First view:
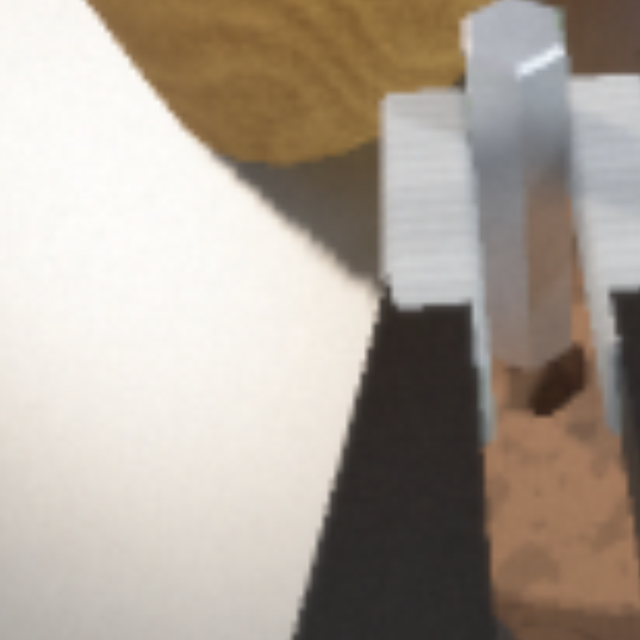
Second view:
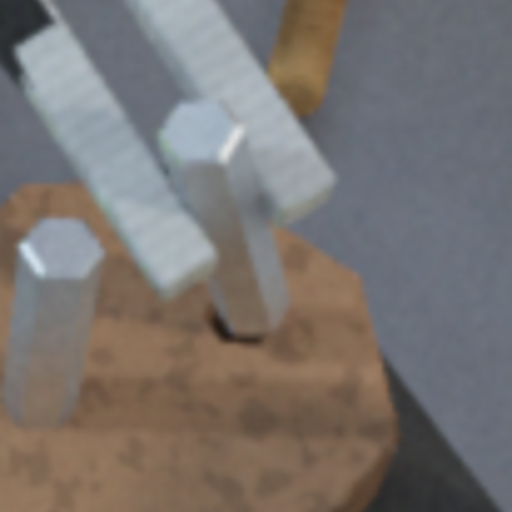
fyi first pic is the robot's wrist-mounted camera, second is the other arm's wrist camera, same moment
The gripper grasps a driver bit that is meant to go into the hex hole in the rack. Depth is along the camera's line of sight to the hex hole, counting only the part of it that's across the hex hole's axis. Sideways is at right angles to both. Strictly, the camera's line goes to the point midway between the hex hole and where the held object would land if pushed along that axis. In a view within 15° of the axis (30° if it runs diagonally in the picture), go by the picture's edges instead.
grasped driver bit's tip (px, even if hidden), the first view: [527, 334]
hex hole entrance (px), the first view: [546, 377]
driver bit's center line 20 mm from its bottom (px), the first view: [521, 186]
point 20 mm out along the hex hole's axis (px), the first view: [454, 247]
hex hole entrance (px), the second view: [239, 317]
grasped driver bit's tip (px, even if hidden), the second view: [254, 307]
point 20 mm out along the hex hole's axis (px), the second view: [271, 205]
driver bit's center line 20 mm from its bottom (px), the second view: [227, 220]
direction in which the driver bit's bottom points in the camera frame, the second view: [0.25, 0.41, 0.88]
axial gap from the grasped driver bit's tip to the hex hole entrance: 4 mm
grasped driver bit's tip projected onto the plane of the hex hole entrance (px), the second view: [247, 329]
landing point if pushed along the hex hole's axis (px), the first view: [544, 359]
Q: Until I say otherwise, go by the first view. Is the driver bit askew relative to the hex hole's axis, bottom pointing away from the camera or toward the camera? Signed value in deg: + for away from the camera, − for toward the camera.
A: 9
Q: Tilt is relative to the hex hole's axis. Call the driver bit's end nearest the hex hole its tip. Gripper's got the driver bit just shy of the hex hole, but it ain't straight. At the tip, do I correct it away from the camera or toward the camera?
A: Toward
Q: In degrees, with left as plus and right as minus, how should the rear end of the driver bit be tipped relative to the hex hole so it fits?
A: +18°
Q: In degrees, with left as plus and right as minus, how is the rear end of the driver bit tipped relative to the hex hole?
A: -18°
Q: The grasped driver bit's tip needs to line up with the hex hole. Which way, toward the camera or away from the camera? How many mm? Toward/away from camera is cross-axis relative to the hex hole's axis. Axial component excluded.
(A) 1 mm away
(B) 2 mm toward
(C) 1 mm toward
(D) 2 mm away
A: B
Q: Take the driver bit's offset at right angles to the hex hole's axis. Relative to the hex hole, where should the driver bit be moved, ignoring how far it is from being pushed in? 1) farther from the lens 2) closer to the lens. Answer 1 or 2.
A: 2
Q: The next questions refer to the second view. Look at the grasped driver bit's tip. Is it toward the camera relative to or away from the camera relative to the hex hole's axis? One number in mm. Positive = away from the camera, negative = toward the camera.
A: -1
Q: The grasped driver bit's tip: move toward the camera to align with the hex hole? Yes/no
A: no
